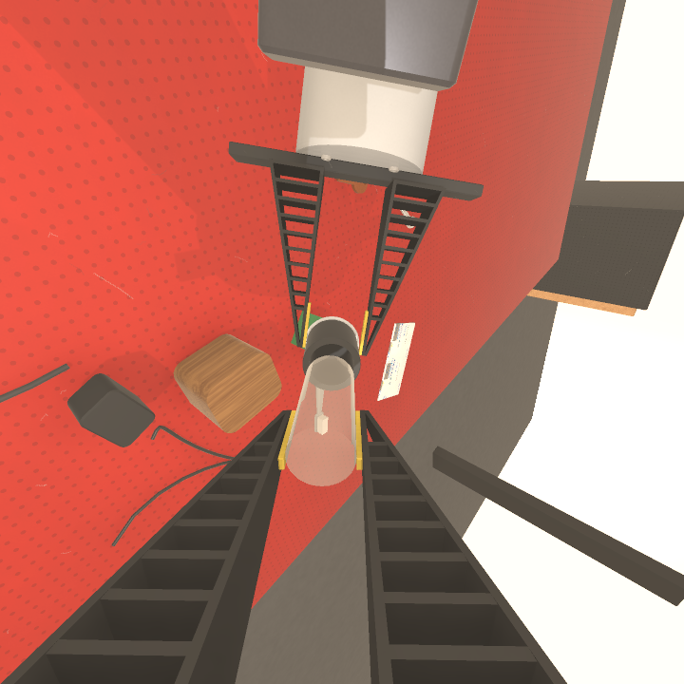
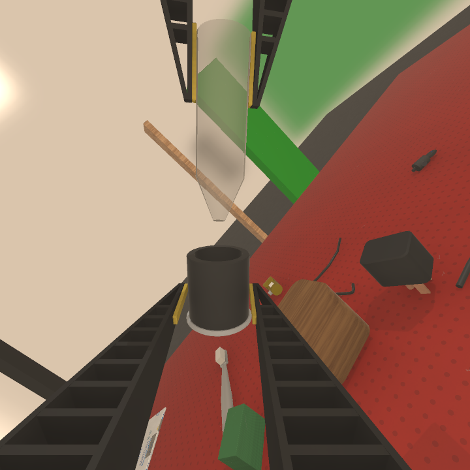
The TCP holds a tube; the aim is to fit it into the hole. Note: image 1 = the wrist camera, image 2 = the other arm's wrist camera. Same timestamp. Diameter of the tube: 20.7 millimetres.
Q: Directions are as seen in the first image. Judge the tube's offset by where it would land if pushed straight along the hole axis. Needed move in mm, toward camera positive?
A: -10 mm
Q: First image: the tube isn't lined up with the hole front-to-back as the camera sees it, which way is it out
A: forward, toward the camera
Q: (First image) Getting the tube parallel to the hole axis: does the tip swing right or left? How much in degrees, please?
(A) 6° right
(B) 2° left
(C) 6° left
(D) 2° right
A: B
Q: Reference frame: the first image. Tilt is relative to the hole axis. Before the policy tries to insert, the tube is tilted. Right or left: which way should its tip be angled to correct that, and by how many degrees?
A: Left, 2 degrees
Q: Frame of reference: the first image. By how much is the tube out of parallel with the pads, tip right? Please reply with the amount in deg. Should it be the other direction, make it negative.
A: 0
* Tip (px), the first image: (331, 360)
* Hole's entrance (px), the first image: (331, 365)
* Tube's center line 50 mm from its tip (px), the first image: (325, 418)
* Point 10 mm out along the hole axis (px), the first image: (331, 372)
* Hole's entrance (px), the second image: (218, 253)
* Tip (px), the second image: (219, 220)
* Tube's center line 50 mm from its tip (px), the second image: (222, 96)
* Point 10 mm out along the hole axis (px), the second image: (218, 233)
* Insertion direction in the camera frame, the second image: [0.00, 0.97, 0.23]
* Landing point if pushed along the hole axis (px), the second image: (219, 260)
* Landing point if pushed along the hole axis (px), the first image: (331, 346)
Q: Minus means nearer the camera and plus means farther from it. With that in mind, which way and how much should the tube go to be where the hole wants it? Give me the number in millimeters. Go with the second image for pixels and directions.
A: +10 mm
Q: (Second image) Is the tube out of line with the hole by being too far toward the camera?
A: Yes
